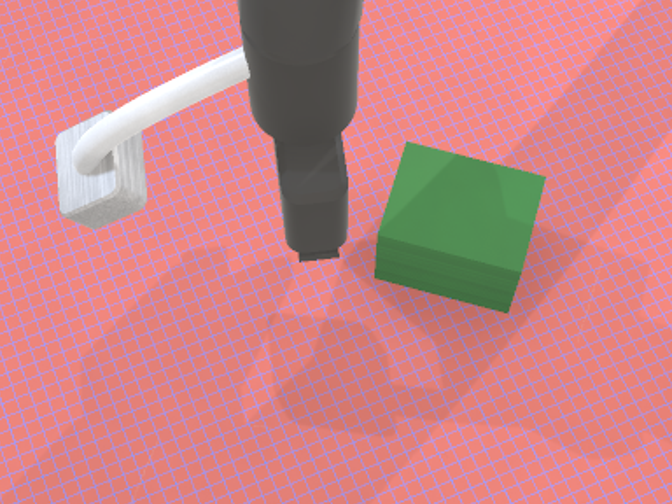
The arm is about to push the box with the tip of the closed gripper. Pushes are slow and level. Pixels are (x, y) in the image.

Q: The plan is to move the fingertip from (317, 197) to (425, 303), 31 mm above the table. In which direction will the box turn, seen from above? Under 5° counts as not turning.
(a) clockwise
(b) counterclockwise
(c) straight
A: b
